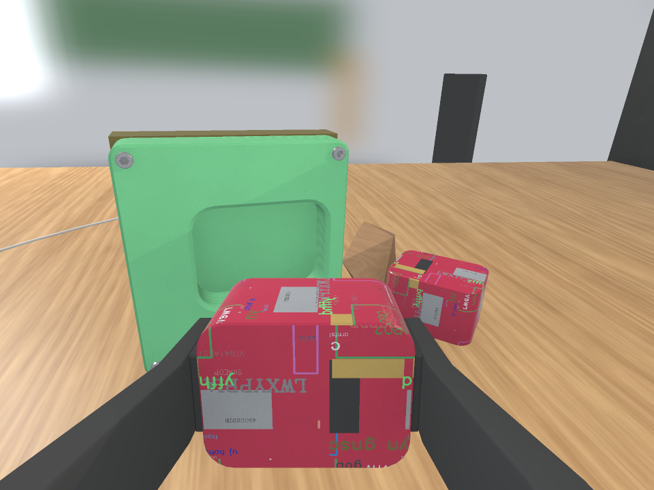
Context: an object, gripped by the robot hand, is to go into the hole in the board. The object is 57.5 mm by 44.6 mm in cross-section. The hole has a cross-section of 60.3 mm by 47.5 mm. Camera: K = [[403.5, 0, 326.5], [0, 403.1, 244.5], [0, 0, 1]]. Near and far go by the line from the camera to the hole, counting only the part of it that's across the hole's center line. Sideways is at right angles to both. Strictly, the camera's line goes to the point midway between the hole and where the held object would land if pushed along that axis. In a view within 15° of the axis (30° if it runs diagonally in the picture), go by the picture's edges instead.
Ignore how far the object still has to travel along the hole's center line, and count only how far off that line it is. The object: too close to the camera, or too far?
Too far

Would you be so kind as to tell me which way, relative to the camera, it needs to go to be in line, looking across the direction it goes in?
Toward the camera

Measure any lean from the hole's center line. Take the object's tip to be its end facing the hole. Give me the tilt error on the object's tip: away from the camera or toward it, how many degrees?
Away from the camera, 18°

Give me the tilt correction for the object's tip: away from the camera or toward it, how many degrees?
Toward the camera, 18°

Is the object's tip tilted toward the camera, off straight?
No.

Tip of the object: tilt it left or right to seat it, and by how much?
Left by 15°
